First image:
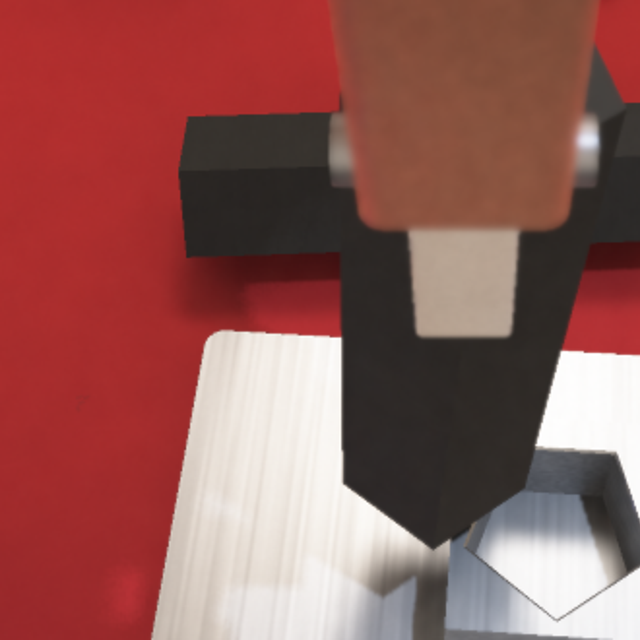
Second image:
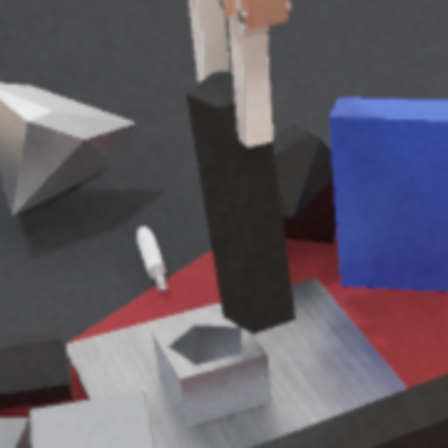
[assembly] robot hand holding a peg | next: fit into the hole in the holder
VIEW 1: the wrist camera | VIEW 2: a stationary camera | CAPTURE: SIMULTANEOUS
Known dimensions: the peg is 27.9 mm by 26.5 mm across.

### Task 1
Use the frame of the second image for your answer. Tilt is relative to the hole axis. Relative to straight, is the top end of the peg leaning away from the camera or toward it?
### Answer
It leans 3 degrees toward the camera.
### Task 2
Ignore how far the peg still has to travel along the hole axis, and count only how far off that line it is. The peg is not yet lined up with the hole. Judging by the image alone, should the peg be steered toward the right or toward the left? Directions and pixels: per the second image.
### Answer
Toward the left
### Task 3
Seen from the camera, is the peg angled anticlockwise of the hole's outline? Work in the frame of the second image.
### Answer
Yes
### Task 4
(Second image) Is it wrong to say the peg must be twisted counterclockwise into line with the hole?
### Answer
Yes
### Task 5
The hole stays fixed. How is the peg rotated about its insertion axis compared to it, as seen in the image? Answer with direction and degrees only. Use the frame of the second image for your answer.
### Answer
counterclockwise 3 degrees
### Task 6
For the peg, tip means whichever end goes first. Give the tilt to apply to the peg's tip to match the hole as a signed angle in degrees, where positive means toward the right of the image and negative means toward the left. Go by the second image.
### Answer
-2°
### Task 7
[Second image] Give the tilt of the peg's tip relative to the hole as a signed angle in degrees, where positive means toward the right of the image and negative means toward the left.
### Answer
+2°
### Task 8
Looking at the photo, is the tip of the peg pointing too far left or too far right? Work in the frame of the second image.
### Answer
It's pointing too far right.
